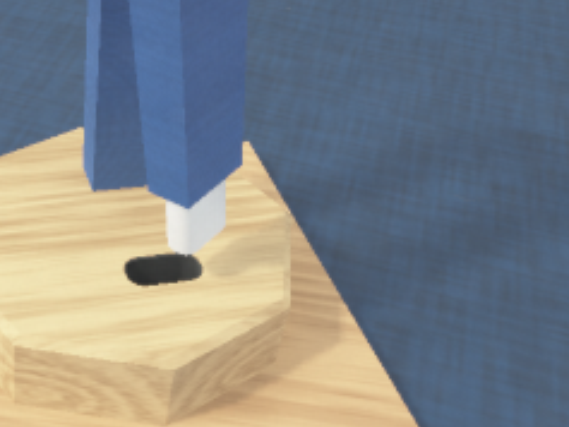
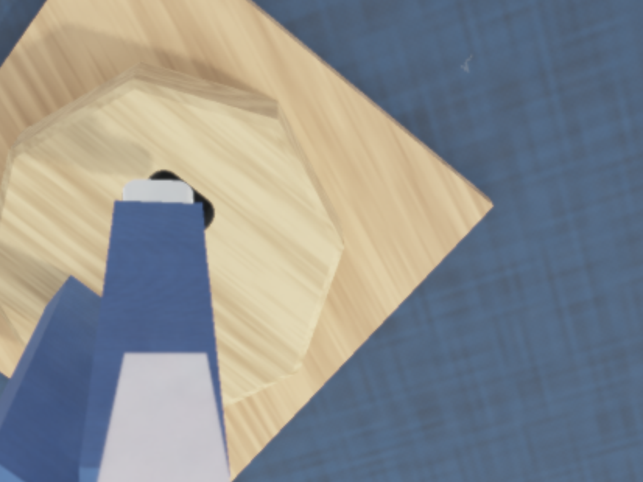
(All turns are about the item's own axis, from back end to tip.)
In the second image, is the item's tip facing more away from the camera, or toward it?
away
